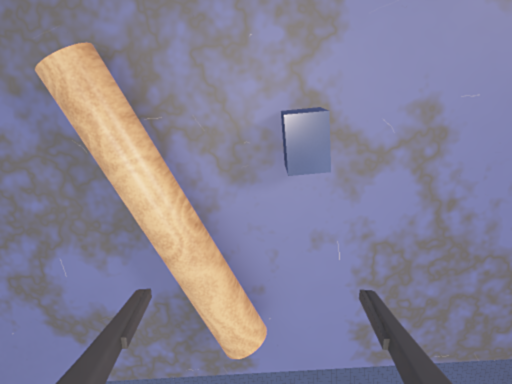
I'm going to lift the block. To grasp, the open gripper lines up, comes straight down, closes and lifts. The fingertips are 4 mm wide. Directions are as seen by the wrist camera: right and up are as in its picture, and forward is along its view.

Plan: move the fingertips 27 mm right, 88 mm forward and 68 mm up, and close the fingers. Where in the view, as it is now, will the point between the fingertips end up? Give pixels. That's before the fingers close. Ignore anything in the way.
[298, 143]

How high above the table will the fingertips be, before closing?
6 mm

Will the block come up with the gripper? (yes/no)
yes

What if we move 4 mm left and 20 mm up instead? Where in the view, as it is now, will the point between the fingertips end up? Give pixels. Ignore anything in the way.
[244, 238]

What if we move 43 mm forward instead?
[255, 268]

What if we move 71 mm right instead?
[446, 293]

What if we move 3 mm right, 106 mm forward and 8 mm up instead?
[260, 236]
